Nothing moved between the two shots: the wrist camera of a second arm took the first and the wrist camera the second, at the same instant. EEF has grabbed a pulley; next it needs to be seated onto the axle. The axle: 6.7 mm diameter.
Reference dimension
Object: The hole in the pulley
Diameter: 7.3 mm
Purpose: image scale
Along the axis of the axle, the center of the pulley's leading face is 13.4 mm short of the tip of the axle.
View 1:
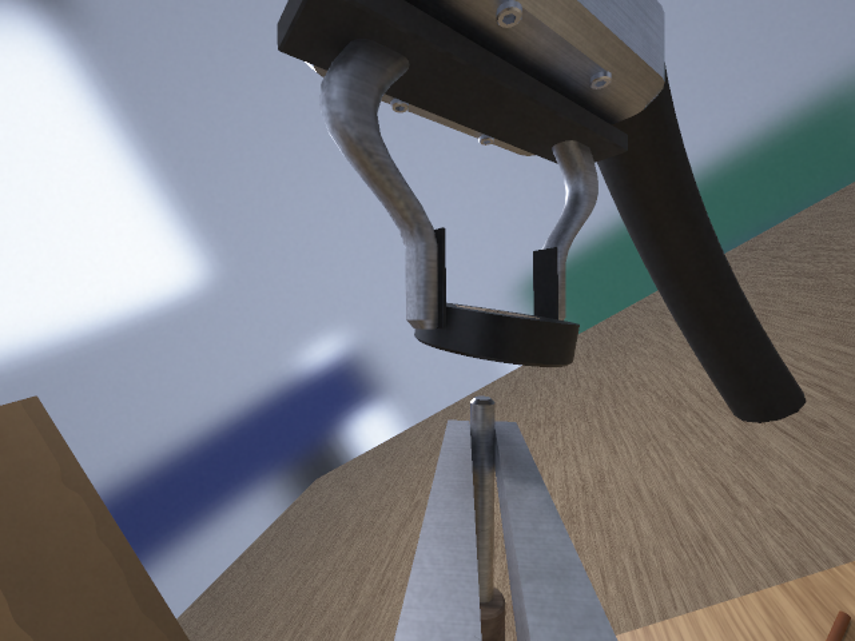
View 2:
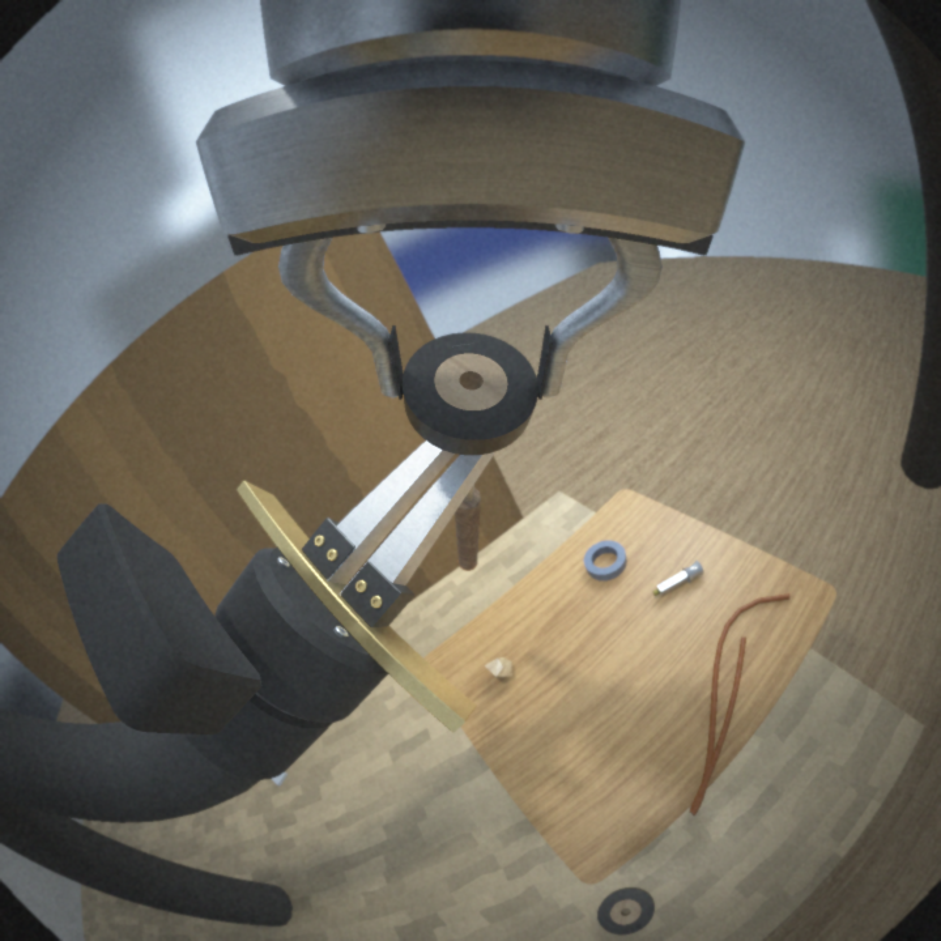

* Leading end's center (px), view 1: (490, 348)
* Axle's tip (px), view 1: (482, 397)
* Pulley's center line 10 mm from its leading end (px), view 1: (496, 311)
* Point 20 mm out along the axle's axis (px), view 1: (483, 323)
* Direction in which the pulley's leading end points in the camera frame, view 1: [-0.14, 0.99, 0.08]
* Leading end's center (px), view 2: (468, 399)
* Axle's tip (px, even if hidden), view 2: (465, 422)
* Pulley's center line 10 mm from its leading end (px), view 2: (471, 380)
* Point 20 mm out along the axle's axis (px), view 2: (465, 381)
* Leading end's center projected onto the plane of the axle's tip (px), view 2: (468, 425)
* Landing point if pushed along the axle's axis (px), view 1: (490, 398)

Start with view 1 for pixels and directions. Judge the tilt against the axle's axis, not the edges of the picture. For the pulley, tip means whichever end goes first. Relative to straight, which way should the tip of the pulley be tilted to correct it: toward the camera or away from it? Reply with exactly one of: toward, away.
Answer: toward

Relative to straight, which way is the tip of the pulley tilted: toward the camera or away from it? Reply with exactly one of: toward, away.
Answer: away

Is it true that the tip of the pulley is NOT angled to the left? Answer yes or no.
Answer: no

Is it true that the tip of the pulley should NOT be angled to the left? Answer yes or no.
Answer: yes

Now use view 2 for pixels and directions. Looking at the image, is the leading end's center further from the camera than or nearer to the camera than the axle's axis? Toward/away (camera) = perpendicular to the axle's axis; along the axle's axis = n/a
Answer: Nearer
